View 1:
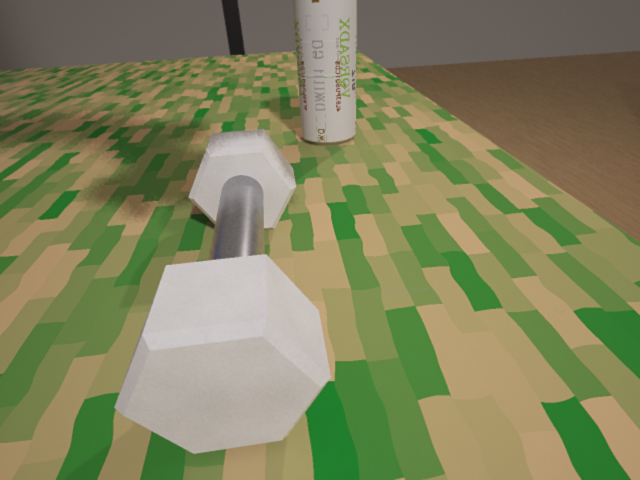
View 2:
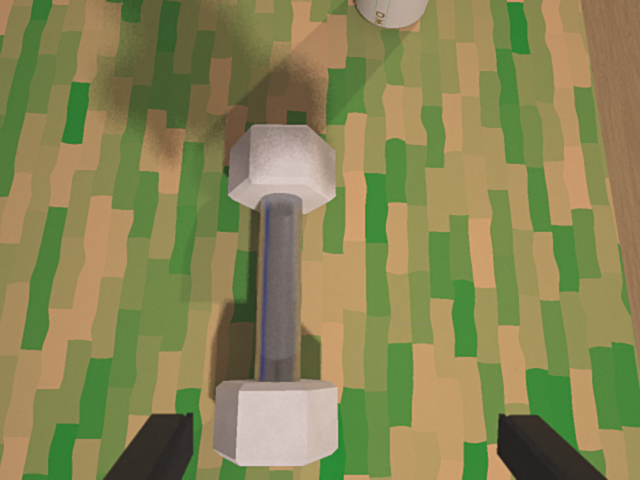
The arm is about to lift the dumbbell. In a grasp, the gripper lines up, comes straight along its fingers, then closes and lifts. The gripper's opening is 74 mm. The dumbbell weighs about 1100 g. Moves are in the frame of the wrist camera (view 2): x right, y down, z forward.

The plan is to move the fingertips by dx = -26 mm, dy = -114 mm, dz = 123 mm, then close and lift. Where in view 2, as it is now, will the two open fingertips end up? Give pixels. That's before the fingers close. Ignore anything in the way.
(211, 110) and (353, 113)

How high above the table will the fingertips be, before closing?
63 mm

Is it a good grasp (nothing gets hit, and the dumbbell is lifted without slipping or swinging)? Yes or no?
No

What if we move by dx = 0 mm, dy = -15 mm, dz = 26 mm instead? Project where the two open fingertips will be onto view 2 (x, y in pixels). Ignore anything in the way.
(218, 343) and (462, 345)

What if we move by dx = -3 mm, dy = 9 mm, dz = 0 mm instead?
(180, 468) and (483, 468)
